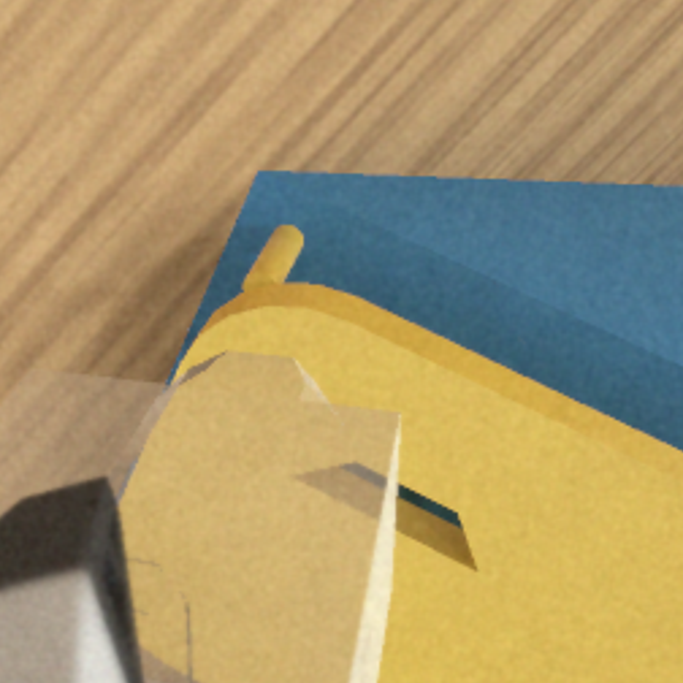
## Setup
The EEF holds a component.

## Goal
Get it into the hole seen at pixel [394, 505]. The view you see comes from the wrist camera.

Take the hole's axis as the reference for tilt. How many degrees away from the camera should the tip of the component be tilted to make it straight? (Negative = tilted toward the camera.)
-2.8°
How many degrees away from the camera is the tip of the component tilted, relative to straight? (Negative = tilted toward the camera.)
2.8°
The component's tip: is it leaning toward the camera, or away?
away
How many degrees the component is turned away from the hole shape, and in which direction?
22.9° counterclockwise
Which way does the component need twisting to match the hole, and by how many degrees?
Clockwise, 22.9°
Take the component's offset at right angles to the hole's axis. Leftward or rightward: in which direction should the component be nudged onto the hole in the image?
Rightward
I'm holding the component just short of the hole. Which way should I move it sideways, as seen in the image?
Right.
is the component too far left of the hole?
yes
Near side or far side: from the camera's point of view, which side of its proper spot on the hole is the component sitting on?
Near side
